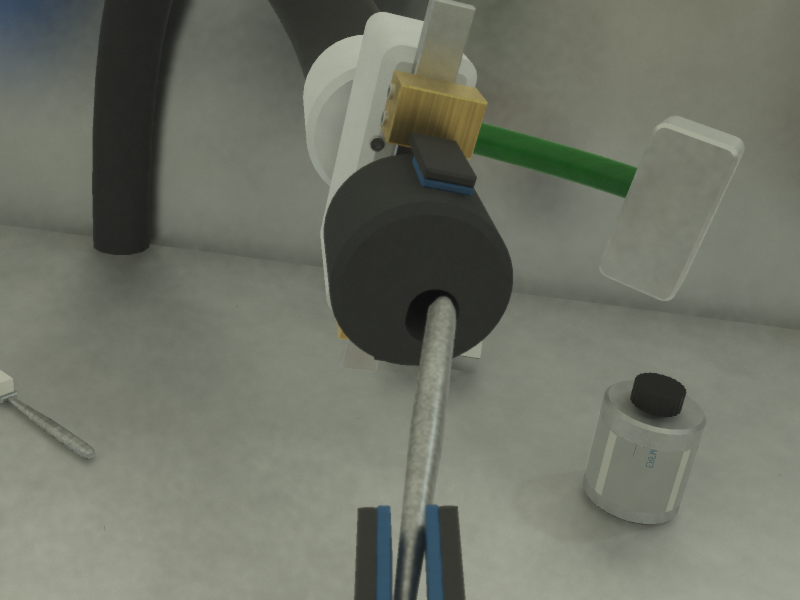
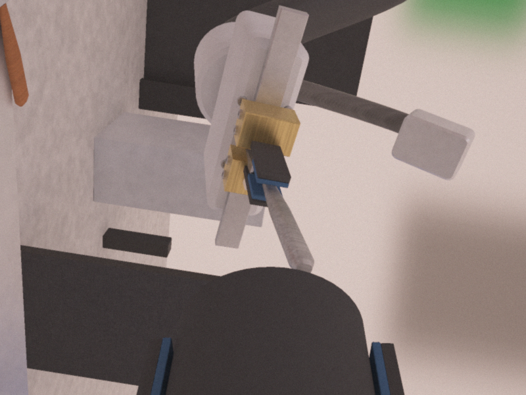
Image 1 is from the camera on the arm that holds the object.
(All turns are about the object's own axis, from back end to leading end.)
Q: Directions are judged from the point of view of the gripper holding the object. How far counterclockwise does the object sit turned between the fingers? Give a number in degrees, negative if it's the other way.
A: 5

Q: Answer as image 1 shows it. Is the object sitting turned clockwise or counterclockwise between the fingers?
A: Counterclockwise
